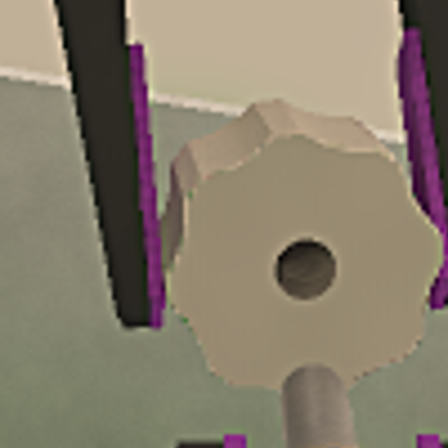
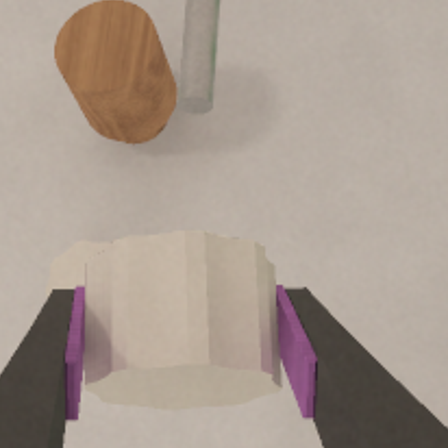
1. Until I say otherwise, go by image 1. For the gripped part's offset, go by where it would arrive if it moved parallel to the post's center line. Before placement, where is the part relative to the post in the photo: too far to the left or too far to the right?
It's too far to the right.
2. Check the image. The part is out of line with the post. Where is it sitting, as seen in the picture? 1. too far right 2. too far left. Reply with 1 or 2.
1
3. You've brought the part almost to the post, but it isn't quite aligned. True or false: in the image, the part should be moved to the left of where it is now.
True
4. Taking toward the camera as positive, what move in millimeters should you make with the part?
-4.0 mm
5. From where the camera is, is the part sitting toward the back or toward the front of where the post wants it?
front
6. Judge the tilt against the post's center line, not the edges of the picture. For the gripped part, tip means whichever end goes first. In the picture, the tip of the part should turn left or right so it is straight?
left
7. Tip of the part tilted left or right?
Right
